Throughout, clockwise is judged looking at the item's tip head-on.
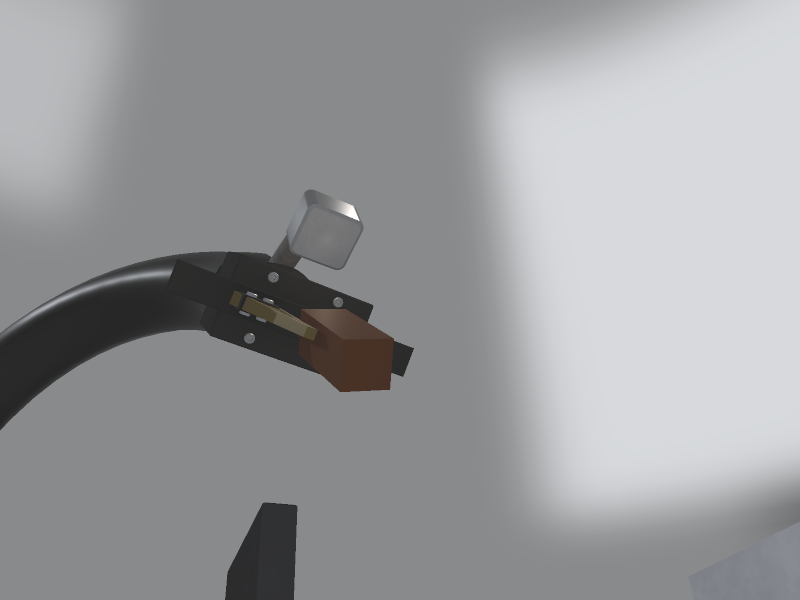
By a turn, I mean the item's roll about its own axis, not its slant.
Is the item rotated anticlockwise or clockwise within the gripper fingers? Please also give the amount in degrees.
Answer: 20 degrees anticlockwise

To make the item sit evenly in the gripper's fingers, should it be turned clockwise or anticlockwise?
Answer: clockwise
